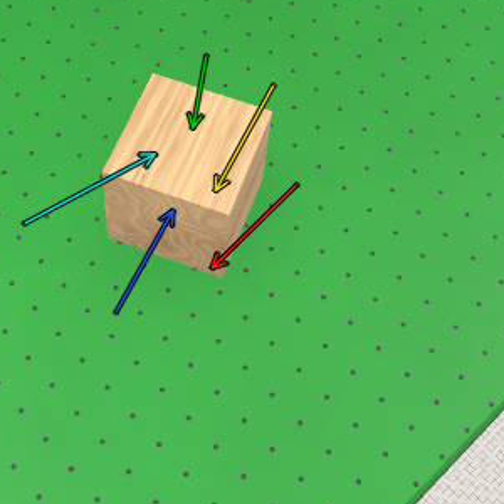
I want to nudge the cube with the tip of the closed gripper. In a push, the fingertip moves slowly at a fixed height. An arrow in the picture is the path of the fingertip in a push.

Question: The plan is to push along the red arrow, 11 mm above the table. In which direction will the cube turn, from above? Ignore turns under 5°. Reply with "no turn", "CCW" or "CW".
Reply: CW
